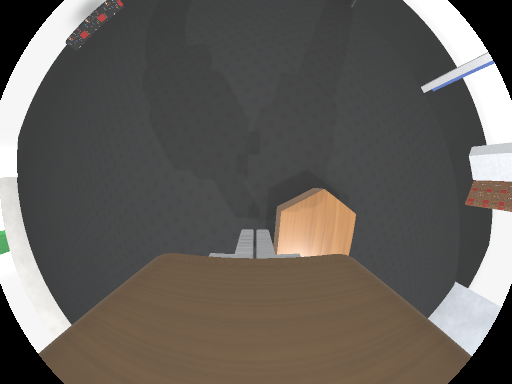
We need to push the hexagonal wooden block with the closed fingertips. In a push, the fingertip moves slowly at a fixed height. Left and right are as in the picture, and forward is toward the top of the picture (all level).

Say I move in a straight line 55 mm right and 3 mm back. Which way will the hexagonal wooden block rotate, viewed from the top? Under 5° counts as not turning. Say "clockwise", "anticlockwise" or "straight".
straight

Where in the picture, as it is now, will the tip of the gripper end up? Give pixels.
(312, 234)

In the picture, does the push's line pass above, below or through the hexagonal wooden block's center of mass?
Through it
